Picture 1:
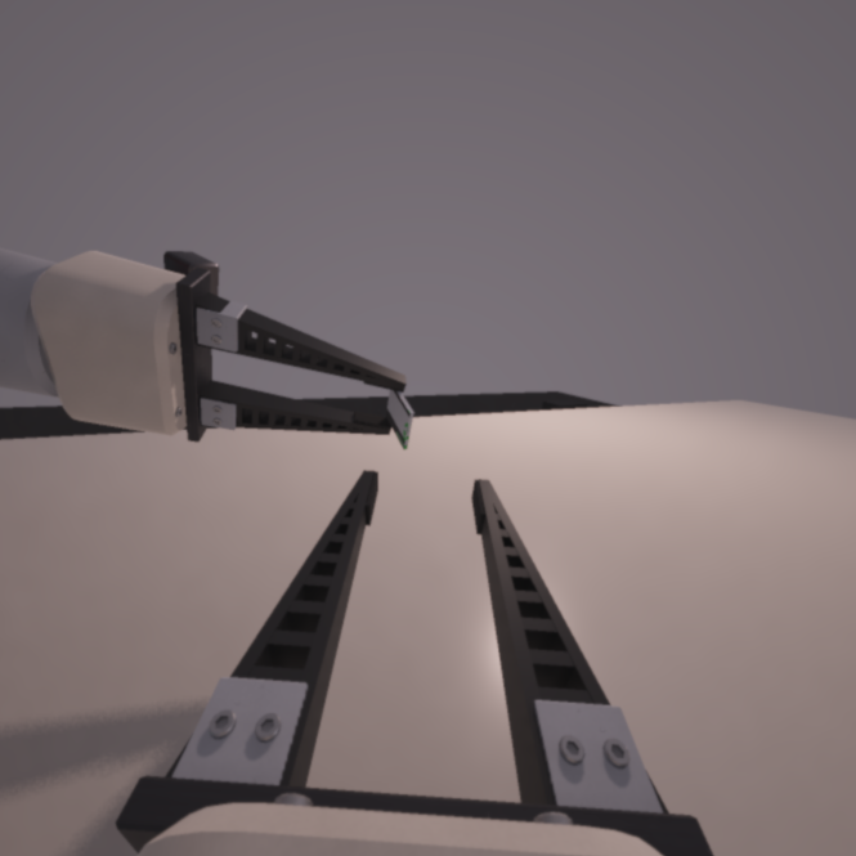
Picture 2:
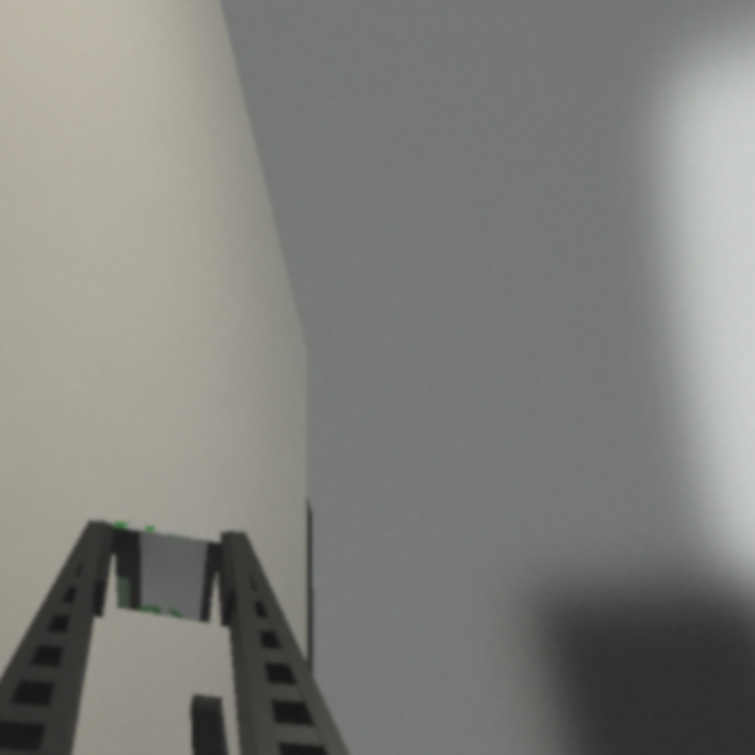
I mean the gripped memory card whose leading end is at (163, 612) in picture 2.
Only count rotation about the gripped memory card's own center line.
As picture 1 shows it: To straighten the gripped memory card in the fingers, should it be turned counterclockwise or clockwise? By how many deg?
Clockwise, 7.8 degrees
